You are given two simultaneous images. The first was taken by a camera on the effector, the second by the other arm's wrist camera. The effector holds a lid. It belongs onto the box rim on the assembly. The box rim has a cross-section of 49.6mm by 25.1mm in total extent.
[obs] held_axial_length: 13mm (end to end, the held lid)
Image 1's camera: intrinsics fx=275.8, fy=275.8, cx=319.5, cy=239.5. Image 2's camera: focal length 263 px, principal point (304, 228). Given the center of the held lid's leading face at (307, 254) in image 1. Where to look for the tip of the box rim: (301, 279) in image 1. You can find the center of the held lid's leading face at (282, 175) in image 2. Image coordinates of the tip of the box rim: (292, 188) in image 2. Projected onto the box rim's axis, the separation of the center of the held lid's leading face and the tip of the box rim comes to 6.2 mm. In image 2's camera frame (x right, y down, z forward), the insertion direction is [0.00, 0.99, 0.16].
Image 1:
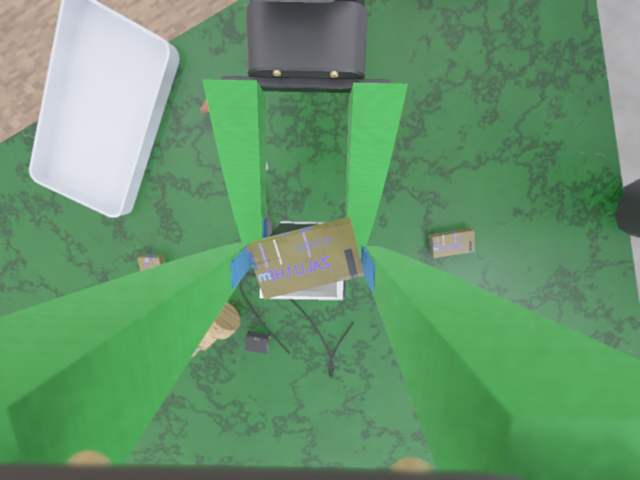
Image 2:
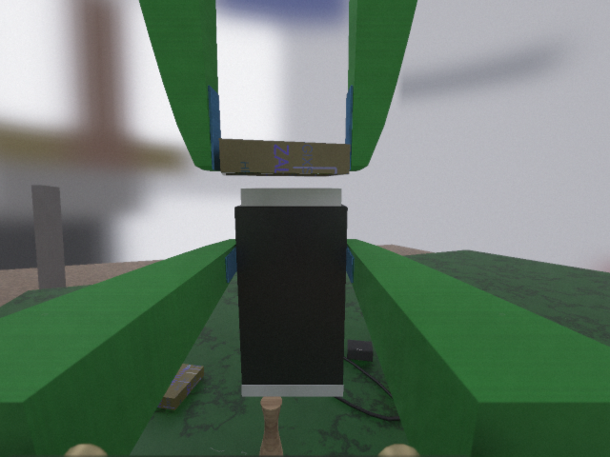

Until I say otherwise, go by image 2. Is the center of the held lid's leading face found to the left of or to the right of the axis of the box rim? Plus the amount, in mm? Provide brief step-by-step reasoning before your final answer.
Leading end at (282, 175), box rim at (292, 188)
Gap along the axis ≈ 6.2 mm
Pushed straight on, it lands at (282, 188)
Its miss has a component of 9.6 px left
Scale that way ≈ 1.99 px/mm
Offset = 9.6 / 1.99 = 4.8 mm
So: Left, 4.8 mm
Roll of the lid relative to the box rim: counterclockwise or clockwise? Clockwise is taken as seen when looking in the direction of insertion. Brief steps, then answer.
Across its leading end, its midline runs from (221, 174) to (336, 175)
Matched to the box rim, that would run from (224, 175) to (340, 175)
So it's rolled about 16° counterclockwise
So: Counterclockwise
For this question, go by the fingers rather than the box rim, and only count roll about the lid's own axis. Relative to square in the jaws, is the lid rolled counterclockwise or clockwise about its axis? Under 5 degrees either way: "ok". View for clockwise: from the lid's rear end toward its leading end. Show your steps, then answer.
Across its leading end, its midline runs from (221, 174) to (336, 175)
Square in the fingers, that would run from (224, 175) to (340, 175)
So it's rolled about 16° counterclockwise
So: Counterclockwise
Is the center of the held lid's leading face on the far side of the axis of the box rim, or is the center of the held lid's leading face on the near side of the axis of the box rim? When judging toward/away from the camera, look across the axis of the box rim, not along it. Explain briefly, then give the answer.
Image 2: leading end at (282, 175), box rim at (292, 188)
Image 1: leading end at (307, 254), box rim at (301, 279)
Let g be the gap along the axis, d the offset away from image 2's camera, and s the offset to the right in image 2
s ≈ -4.8 mm
In image 2 it looks 6.1 mm out along the axis: 1.0 g + 0.01 d = 6.1
In image 1 it looks -14.1 mm out along the axis: 0.37 g + 0.9 d + 0.22 s = -14.1
Solving: g = 6.3 mm, d = -17.1 mm
So: Near side
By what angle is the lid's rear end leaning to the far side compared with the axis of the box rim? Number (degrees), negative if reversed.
0
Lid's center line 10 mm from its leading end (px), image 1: (306, 259)
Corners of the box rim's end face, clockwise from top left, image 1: (258, 258), (343, 259), (342, 299), (260, 298)
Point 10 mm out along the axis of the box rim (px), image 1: (300, 285)
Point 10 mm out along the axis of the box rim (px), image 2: (292, 169)
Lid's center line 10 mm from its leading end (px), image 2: (282, 153)
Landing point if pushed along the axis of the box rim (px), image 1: (307, 251)
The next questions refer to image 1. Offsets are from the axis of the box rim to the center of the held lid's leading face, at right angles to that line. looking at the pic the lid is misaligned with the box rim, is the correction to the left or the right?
to the left
